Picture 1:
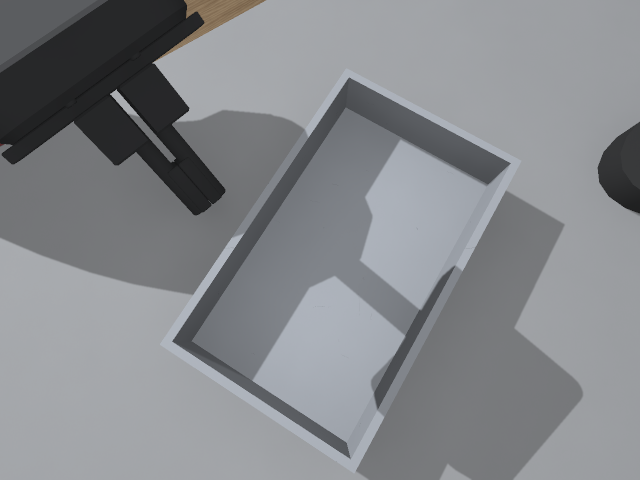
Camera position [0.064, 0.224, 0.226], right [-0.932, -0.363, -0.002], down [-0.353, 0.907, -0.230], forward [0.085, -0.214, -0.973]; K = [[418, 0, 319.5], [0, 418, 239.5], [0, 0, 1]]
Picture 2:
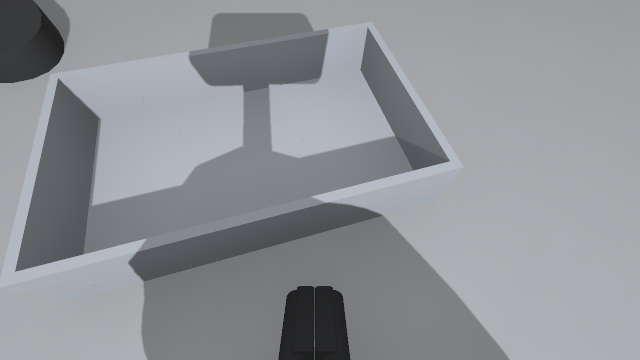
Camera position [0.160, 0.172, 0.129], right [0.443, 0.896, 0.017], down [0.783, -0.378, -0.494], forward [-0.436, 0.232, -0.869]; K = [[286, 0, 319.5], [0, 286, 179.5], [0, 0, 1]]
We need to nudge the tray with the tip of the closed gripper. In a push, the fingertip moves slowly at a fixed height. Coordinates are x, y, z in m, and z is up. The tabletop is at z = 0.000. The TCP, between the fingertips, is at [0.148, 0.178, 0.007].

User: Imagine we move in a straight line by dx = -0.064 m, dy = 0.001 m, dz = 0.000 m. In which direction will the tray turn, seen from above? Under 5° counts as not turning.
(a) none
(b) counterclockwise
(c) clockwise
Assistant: a
